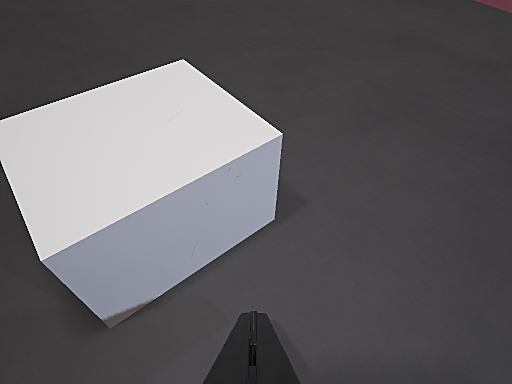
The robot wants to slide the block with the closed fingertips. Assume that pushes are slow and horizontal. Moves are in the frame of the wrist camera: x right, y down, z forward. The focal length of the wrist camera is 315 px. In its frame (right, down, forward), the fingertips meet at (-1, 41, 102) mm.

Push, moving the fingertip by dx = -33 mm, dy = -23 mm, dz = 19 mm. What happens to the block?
It slides, and turns clockwise by about 10° (seen from above).
